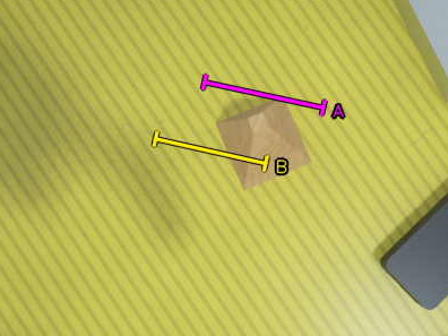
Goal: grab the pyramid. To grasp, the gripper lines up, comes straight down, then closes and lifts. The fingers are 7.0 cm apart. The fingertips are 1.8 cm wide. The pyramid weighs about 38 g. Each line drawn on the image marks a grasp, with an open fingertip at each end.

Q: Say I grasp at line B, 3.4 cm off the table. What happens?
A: A finger hits the pyramid on the way in.
